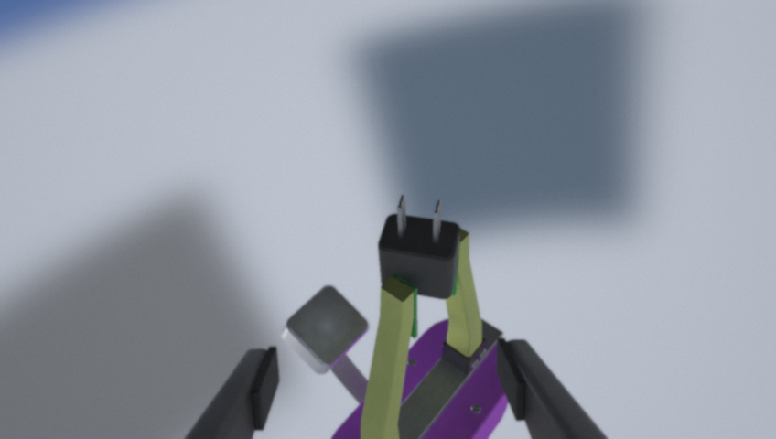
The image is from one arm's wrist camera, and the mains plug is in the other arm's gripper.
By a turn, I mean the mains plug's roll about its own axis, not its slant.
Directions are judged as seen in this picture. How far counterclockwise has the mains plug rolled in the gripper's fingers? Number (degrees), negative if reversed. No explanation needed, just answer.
26
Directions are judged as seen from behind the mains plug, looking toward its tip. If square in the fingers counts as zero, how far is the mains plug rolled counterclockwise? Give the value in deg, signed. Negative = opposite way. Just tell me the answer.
-26
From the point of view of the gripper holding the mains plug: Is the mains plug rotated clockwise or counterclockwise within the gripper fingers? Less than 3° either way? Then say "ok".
Clockwise
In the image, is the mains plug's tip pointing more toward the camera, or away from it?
Toward
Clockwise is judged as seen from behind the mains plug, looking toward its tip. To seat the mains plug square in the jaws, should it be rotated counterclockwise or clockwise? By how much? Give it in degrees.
Counterclockwise, 26°
